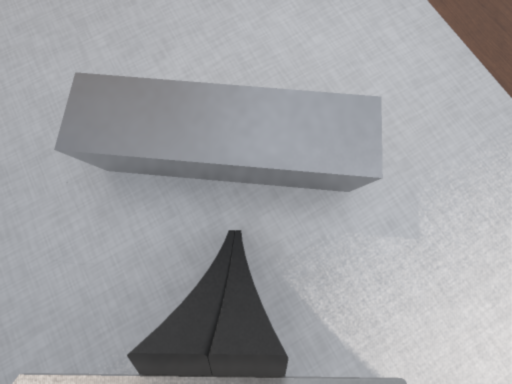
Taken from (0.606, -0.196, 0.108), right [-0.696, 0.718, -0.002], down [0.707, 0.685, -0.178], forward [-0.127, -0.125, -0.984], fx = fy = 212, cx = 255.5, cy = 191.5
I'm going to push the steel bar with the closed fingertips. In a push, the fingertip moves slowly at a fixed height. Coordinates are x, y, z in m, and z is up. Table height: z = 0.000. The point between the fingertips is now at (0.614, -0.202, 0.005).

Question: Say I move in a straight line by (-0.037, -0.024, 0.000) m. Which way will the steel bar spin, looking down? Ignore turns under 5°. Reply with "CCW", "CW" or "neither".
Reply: CCW
